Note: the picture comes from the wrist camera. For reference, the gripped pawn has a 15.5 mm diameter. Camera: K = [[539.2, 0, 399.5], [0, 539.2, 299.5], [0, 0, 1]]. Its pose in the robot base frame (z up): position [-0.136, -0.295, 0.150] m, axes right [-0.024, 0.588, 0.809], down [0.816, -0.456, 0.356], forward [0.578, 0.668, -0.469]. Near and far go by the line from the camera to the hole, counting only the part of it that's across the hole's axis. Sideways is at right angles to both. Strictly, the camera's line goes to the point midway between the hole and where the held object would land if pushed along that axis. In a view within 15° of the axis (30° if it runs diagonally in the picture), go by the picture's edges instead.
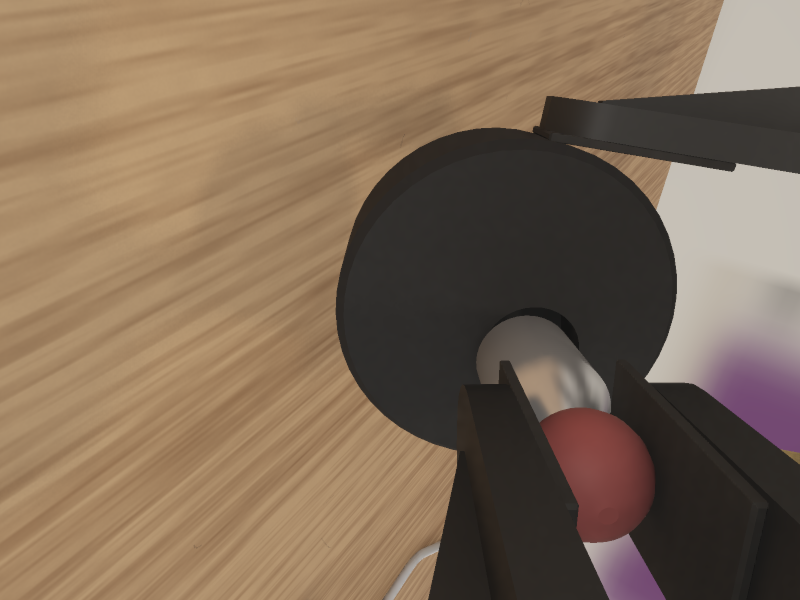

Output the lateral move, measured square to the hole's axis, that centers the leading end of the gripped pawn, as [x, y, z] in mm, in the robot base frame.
[-1.0, 0.9, 0.8]
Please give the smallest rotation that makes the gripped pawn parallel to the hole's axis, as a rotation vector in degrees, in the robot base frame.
[-1, 3, 4]
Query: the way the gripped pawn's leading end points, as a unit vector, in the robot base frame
[0.31, 0.77, -0.55]
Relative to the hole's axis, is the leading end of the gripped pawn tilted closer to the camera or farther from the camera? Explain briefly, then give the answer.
If it were straight, the gripped pawn would be seen about 31° from end-on
It's seen about 27° from end-on
Its back end leans 31 - 27 = 4° closer to the camera, so its leading end points farther from the camera
=> Farther
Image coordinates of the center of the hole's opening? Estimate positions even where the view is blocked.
(530, 351)
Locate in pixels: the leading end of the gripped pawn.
(523, 359)
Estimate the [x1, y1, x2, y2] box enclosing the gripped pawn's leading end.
[479, 317, 567, 399]
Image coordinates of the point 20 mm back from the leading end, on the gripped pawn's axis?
(557, 423)
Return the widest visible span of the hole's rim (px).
98
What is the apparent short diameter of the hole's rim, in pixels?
84
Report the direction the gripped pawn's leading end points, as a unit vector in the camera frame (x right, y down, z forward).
[0.00, -0.30, 0.96]
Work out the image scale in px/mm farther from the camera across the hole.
5.4
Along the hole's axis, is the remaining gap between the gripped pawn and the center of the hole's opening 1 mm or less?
Yes
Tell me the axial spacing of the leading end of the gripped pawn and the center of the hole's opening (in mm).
0.7
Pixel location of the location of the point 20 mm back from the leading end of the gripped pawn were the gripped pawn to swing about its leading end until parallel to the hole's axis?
(559, 434)
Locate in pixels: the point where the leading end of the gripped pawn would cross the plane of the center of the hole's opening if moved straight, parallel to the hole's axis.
(522, 357)
